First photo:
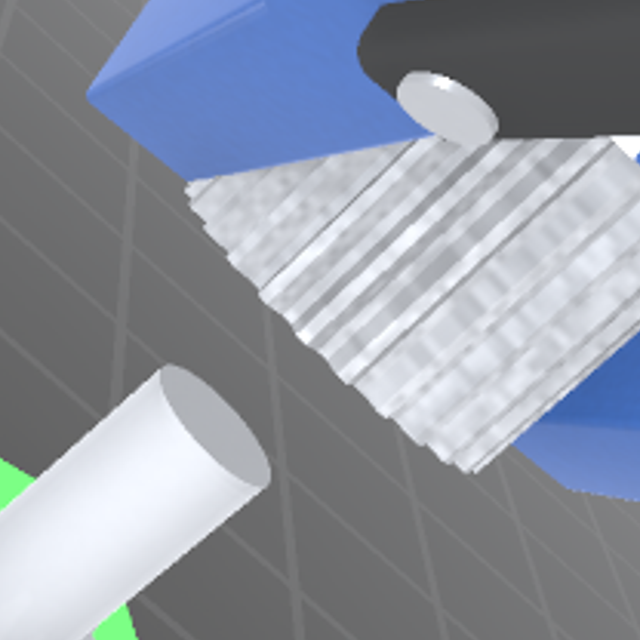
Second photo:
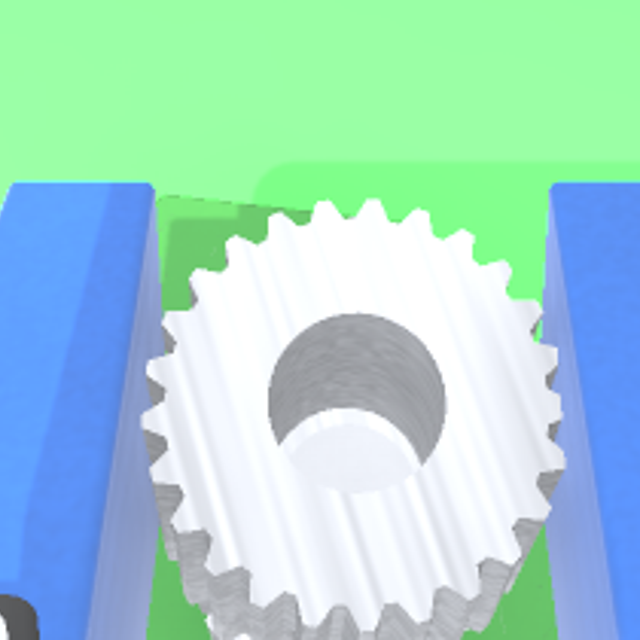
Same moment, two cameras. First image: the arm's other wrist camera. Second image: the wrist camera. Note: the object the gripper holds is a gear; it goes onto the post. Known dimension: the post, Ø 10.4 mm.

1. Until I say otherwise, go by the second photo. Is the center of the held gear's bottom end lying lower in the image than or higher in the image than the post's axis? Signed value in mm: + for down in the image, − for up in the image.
1

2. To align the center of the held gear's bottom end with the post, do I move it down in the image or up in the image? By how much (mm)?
Up, 1 mm

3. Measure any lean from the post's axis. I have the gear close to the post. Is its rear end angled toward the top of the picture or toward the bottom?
Top

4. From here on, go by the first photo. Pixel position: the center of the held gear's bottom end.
[330, 323]

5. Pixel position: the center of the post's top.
[215, 425]

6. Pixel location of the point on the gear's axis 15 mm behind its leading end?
[511, 153]

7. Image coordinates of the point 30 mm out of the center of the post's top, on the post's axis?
[580, 111]

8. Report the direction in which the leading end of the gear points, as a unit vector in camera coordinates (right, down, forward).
[-0.65, 0.69, 0.33]

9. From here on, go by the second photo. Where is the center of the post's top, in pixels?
[348, 497]

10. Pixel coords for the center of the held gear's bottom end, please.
[346, 486]

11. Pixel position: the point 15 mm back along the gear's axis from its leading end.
[354, 422]

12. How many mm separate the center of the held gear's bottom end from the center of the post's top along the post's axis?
11 mm

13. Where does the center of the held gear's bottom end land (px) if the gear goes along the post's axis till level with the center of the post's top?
[341, 509]

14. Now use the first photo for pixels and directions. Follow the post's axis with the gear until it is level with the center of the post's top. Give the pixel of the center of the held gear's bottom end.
[210, 426]
